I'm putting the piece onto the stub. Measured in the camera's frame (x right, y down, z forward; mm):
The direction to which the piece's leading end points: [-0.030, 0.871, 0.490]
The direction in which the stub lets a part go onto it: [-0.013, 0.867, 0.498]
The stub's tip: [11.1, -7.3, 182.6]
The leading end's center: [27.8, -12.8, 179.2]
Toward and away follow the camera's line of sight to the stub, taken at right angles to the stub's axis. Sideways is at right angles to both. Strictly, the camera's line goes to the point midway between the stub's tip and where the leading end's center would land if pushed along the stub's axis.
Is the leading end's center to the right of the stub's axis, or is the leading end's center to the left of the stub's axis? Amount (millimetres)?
Right, 16.5 mm

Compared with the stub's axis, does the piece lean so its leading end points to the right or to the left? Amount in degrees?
Left, 1°

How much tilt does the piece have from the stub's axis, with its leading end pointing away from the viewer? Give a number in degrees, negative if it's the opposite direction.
-1
